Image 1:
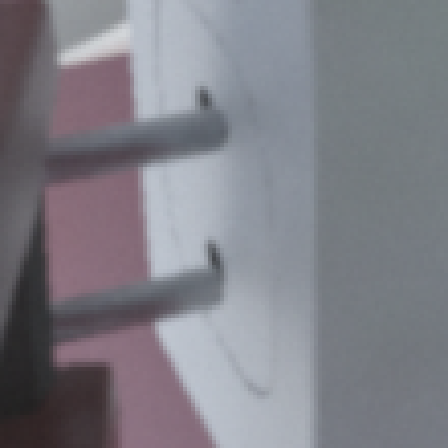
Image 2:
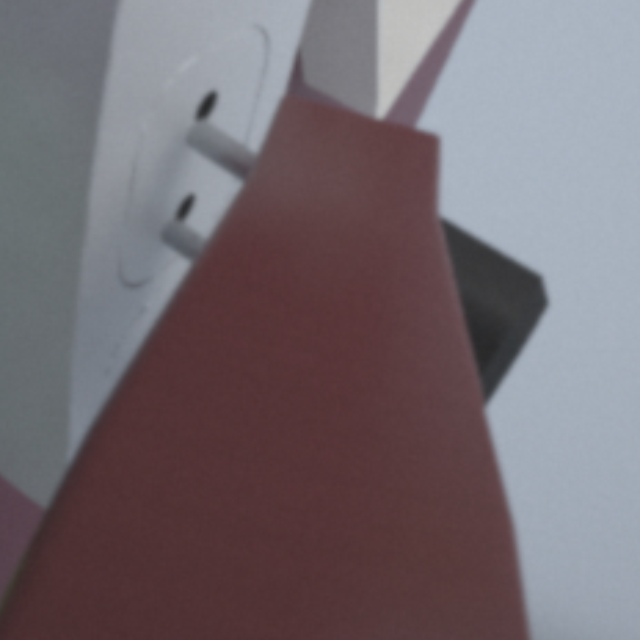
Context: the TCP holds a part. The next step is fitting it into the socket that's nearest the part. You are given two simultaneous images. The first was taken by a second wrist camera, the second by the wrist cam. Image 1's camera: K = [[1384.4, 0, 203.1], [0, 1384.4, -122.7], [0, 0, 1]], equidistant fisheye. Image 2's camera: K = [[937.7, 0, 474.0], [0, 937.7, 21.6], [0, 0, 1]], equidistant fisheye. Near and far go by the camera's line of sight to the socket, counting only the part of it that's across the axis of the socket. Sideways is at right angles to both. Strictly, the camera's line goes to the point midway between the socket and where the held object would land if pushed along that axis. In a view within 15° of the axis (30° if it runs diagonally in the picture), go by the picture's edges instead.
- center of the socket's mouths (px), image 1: [211, 191]
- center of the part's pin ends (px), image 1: [219, 209]
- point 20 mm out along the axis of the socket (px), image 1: [19, 237]
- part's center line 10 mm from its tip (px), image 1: [123, 231]
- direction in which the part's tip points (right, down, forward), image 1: [0.93, -0.13, 0.35]
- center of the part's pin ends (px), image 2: [180, 181]
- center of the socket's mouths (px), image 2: [195, 159]
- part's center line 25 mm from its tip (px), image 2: [322, 277]
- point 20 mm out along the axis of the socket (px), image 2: [309, 225]
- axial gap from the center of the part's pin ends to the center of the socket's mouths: 0.8 mm
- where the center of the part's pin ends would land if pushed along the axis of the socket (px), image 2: [175, 179]
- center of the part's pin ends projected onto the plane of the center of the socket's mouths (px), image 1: [227, 207]
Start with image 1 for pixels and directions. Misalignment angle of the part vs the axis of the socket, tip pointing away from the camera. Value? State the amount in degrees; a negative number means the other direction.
4
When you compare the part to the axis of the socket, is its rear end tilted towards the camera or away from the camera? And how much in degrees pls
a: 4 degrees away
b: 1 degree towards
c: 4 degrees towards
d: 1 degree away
c
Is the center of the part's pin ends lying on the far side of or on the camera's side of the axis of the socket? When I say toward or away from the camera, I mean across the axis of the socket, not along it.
camera's side
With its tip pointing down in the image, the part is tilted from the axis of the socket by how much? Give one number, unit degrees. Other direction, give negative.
1
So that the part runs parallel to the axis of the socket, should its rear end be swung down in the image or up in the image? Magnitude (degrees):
1 degree down
